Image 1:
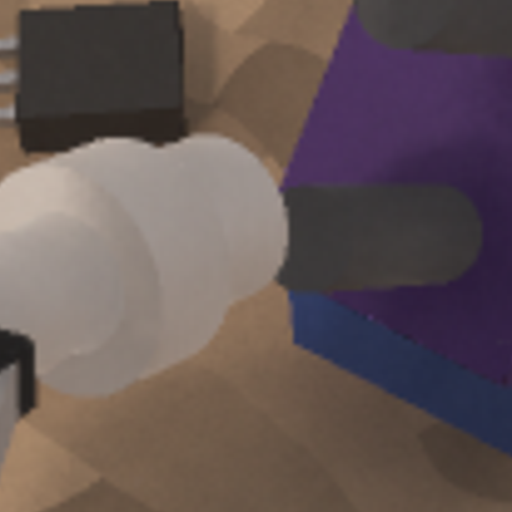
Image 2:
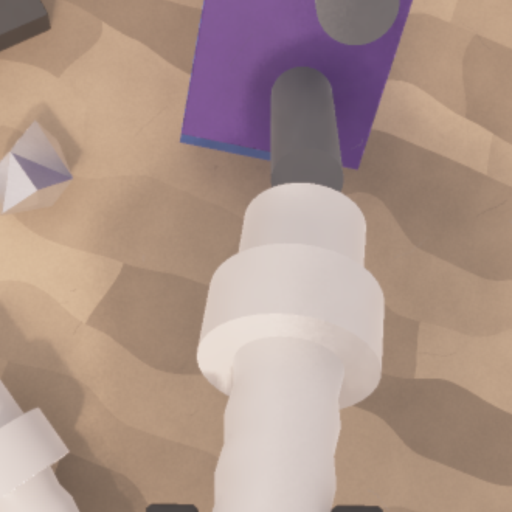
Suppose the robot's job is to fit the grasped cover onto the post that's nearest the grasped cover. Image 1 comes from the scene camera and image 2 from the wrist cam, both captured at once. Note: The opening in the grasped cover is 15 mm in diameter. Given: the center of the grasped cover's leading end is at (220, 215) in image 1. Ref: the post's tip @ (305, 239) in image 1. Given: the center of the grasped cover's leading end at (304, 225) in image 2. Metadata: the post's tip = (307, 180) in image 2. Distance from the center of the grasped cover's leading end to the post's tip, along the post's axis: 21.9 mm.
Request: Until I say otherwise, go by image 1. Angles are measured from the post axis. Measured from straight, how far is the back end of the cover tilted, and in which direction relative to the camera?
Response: 10°, away from the camera
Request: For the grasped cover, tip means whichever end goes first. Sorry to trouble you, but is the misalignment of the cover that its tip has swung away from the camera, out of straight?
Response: No
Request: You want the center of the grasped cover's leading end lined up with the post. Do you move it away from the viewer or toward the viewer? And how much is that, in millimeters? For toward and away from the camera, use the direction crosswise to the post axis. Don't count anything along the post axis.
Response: 0 mm
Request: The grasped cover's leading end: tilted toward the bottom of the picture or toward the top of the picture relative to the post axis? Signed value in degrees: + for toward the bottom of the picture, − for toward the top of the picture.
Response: -14
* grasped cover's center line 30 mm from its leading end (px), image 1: (66, 281)
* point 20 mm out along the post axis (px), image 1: (231, 242)
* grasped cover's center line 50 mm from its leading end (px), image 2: (274, 484)
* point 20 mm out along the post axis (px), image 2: (310, 235)
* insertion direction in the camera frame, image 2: [0.00, -0.63, 0.78]
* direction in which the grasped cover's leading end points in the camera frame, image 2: [0.11, -0.82, 0.57]
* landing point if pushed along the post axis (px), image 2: (301, 166)
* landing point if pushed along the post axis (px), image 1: (301, 213)
